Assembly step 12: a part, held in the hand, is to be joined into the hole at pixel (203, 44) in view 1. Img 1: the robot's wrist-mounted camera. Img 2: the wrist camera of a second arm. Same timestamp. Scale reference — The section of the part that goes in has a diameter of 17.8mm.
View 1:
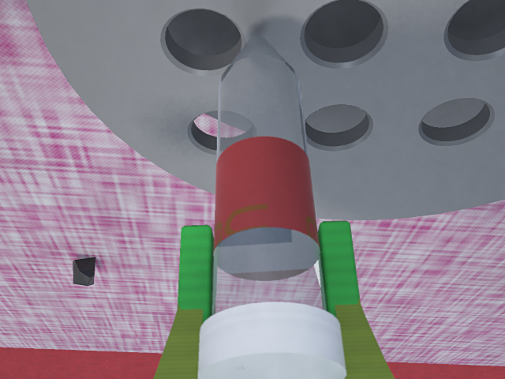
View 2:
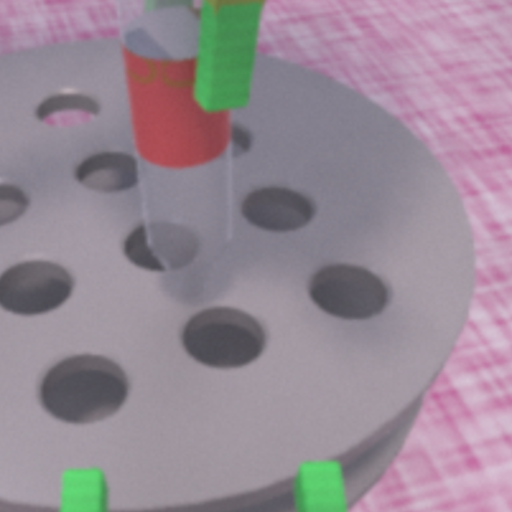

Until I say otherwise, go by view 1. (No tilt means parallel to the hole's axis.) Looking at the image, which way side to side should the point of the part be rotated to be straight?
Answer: Right
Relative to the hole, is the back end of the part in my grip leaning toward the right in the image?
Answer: Yes
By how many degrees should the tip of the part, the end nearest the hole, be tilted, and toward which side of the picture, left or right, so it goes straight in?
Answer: 2° to the right
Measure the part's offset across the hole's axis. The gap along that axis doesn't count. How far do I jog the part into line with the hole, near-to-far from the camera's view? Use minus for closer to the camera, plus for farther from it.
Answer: +3.6 mm
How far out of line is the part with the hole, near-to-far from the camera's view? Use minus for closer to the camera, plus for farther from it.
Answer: -3.6 mm
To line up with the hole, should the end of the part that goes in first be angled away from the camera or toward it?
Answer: toward
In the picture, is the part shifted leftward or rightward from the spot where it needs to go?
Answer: It's shifted rightward.
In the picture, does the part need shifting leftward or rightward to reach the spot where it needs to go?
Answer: It needs shifting leftward.
